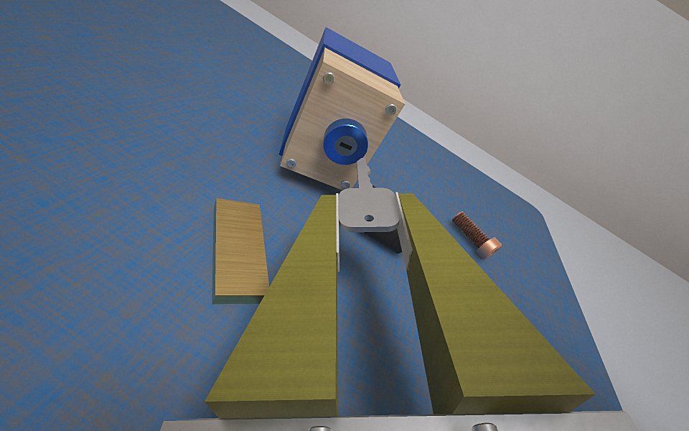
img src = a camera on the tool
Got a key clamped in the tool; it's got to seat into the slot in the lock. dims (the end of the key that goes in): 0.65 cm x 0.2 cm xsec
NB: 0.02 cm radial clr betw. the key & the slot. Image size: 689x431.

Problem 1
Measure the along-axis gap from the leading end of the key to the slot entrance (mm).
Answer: 12.0
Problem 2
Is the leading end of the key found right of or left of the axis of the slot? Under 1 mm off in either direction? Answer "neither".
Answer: right
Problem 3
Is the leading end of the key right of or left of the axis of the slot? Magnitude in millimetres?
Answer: 8.6 mm right
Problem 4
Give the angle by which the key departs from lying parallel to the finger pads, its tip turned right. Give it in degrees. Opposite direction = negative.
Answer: 1
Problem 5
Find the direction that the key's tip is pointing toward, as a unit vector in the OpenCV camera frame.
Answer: [0.00, -0.68, 0.73]
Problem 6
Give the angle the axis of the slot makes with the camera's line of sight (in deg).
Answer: 29
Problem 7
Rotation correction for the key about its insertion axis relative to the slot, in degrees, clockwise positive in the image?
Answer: +27
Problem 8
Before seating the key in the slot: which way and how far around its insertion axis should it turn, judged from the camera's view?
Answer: clockwise 27°
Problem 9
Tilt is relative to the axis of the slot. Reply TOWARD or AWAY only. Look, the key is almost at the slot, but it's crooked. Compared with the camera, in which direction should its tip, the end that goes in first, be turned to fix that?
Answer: AWAY
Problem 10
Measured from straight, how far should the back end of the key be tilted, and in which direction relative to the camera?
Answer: 2°, toward the camera
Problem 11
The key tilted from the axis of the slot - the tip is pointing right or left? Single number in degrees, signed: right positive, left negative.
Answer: 1
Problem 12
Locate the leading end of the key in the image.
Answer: [362, 159]
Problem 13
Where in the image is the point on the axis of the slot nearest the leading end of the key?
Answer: [346, 157]
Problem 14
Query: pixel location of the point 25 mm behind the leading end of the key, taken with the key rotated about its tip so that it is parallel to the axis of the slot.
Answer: [366, 187]
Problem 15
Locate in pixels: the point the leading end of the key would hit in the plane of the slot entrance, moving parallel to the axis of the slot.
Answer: [361, 148]
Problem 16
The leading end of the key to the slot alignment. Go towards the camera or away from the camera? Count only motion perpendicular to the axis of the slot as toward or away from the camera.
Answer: towards
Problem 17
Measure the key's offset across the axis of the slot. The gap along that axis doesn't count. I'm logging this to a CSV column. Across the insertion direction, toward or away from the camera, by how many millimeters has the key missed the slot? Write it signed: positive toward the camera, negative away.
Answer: -2.4
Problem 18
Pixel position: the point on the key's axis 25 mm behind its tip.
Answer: [365, 189]
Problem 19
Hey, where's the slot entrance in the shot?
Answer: [345, 146]
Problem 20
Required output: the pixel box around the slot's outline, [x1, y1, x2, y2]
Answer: [339, 141, 352, 150]
